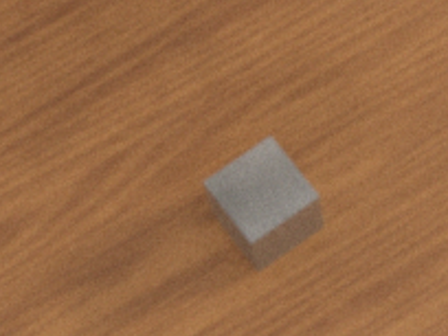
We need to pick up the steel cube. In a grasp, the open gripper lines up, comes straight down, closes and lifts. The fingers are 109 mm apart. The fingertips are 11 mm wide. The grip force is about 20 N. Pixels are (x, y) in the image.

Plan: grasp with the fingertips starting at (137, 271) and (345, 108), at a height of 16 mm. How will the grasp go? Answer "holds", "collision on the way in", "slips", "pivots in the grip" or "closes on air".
holds
